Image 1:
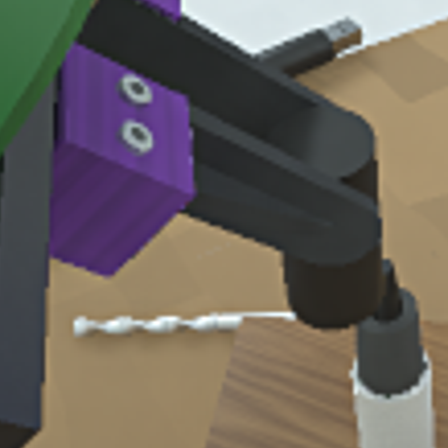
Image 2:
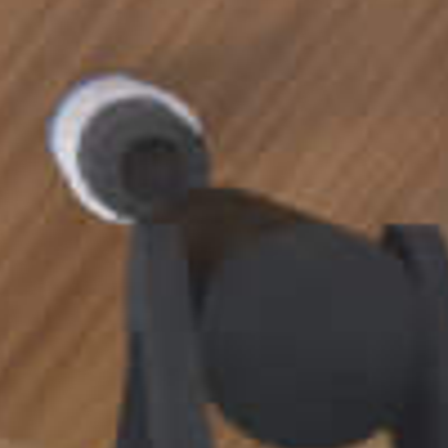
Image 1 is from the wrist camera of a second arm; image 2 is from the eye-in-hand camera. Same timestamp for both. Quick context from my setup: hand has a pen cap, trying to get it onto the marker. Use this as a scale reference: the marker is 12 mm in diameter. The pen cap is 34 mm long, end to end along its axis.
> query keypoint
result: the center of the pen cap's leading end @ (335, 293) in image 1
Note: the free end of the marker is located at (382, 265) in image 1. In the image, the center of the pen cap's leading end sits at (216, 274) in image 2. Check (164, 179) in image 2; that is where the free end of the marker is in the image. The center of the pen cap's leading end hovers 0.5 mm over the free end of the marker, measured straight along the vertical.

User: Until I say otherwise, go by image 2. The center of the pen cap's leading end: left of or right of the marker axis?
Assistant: right
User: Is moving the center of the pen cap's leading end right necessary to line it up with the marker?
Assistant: no
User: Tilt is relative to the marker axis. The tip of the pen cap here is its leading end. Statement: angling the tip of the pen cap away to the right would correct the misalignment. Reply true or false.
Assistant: true
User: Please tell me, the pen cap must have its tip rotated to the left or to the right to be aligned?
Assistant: To the right.
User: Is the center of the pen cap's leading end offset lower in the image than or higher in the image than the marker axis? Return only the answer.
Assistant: lower
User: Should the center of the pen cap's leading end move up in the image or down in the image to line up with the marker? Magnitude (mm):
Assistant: 8 mm up
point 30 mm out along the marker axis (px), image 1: (370, 130)
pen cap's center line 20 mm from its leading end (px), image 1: (327, 208)
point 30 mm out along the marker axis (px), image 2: (211, 217)
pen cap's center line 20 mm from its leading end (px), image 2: (266, 309)
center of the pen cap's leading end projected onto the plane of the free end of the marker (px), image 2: (215, 273)
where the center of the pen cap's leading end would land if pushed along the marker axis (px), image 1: (336, 295)
